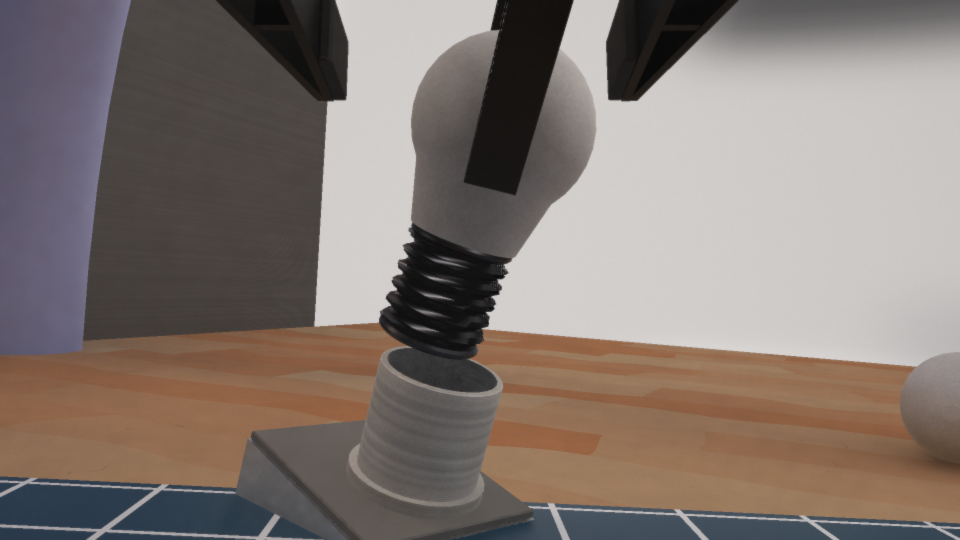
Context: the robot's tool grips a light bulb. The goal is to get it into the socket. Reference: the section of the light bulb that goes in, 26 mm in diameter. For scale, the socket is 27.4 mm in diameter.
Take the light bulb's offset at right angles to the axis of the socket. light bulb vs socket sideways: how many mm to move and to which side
5.3 mm, right
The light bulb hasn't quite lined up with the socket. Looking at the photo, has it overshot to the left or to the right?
It has overshot to the left.
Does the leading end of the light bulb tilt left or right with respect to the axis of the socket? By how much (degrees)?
left, 6°
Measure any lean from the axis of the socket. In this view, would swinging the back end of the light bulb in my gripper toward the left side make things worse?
No
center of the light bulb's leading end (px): (427, 338)
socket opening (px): (442, 369)
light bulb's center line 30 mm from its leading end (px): (469, 221)
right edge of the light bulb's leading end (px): (473, 354)
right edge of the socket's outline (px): (497, 382)
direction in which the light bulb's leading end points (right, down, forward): [-0.33, 0.92, 0.18]
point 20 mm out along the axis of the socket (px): (462, 290)
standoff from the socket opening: 6.8 mm
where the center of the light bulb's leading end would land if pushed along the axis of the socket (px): (421, 364)
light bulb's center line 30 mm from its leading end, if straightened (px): (457, 217)
